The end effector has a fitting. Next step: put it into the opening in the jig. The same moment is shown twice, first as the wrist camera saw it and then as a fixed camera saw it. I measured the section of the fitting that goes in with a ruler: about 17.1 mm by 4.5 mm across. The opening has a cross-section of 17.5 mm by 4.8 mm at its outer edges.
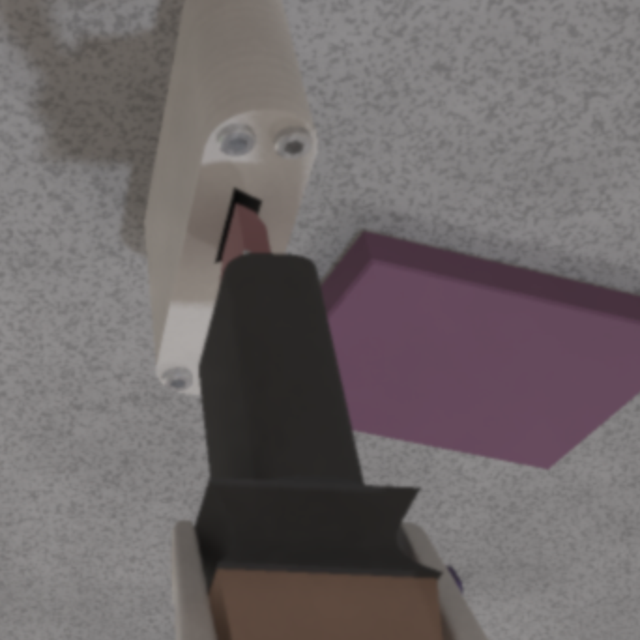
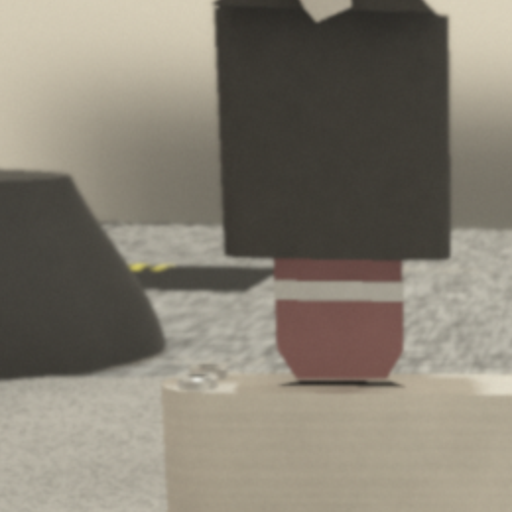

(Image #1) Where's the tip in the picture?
(240, 231)
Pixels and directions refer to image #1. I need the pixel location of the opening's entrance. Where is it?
(239, 227)
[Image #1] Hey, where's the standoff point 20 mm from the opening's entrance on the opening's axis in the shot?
(257, 336)
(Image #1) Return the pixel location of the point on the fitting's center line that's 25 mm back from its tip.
(262, 372)
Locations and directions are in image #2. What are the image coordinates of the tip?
(342, 377)
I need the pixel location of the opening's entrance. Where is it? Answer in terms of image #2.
(343, 383)
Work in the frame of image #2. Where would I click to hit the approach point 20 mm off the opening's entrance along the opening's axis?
(339, 237)
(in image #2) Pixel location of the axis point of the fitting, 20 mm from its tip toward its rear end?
(339, 231)
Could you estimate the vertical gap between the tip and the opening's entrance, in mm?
0.9 mm
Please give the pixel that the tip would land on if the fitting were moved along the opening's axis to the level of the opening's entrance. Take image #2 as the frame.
(343, 383)
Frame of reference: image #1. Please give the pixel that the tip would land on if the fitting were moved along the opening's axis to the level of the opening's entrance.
(239, 227)
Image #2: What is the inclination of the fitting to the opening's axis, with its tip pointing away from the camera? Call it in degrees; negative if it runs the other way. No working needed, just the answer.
0
